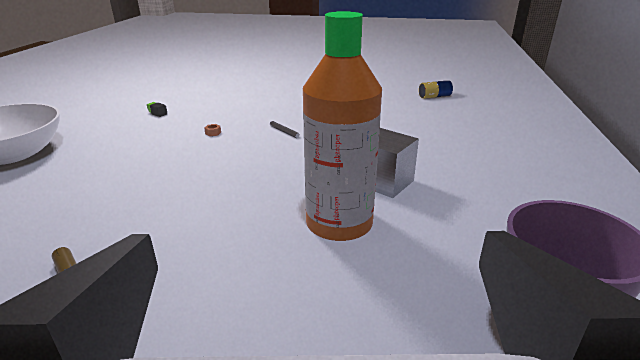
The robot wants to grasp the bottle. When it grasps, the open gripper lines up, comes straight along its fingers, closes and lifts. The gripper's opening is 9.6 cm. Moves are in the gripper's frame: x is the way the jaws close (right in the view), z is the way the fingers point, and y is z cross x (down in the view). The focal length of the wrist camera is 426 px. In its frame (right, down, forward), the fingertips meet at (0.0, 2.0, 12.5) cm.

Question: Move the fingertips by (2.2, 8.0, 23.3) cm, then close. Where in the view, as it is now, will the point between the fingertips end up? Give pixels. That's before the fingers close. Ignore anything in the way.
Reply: (342, 148)

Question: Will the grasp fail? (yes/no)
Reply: no

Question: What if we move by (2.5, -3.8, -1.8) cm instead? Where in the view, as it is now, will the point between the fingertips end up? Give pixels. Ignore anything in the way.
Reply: (435, 162)

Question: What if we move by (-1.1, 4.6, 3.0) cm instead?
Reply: (291, 291)

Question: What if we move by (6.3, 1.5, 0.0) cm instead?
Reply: (522, 284)

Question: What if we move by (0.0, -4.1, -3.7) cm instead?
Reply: (318, 199)
